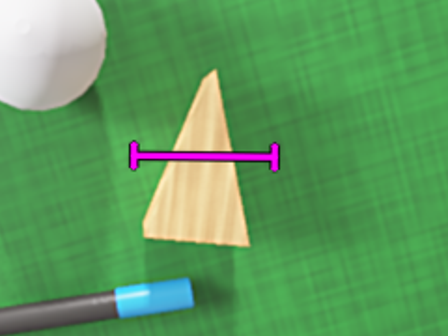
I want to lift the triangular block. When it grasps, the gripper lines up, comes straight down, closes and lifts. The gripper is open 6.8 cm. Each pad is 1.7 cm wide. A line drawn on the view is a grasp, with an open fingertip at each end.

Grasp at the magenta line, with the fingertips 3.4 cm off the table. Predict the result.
It's held firmly, and lifts cleanly.
